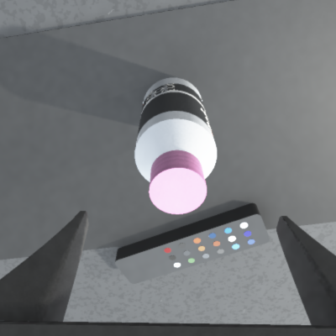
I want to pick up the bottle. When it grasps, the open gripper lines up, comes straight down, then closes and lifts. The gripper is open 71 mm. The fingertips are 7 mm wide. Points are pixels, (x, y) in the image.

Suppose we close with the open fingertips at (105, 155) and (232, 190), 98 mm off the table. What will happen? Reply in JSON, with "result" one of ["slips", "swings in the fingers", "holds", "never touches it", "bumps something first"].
{"result": "holds"}
